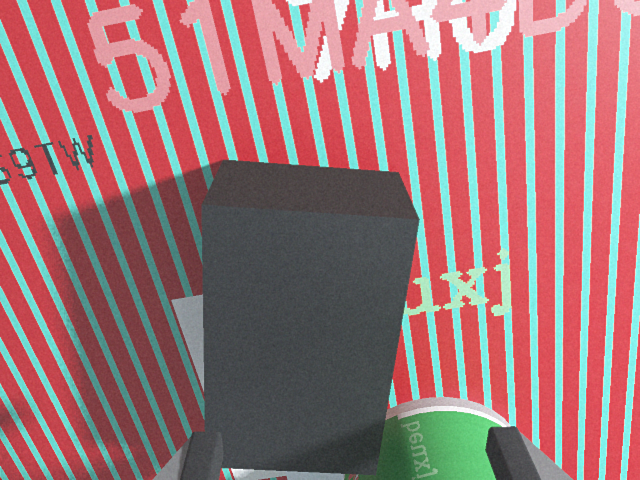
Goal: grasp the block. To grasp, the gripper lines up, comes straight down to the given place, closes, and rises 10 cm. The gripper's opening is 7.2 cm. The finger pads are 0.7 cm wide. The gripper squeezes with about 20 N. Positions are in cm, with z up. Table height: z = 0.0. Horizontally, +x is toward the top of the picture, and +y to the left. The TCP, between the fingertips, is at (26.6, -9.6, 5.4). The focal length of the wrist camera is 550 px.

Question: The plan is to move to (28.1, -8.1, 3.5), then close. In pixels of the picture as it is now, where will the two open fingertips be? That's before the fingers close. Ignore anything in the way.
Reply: (179, 356) and (425, 352)

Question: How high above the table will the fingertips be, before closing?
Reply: 3.5 cm

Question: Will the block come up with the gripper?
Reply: Yes.

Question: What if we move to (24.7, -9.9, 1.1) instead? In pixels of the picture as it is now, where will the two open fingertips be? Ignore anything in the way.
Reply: (253, 390) and (453, 386)

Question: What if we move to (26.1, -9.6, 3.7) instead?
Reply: (232, 413) and (467, 409)
